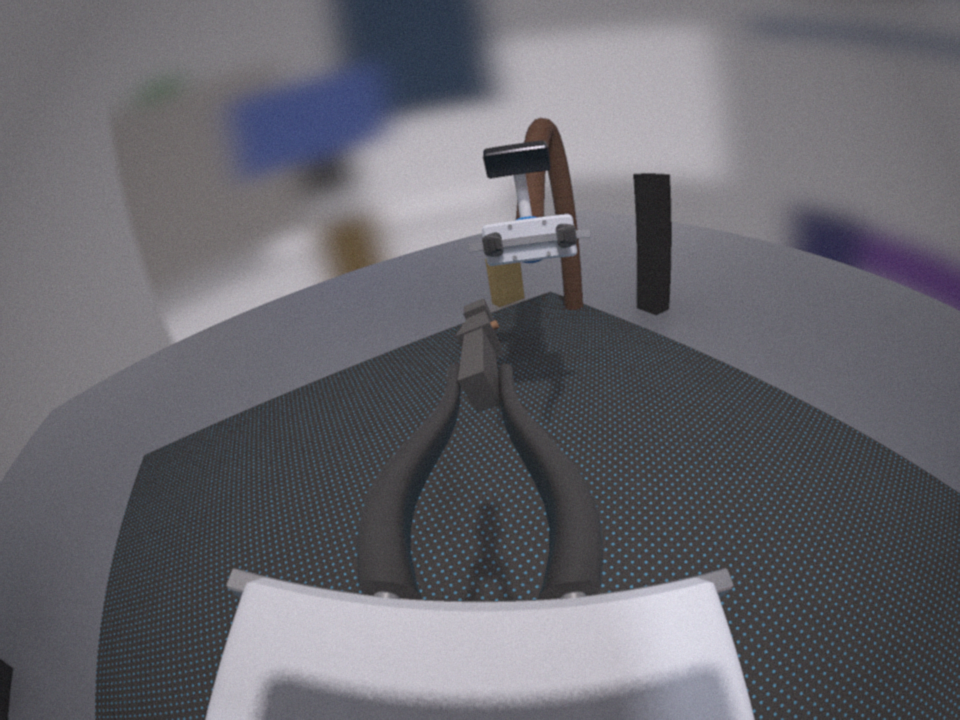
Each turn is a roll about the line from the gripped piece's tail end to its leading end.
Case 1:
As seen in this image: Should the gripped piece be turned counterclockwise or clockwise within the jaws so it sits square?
clockwise
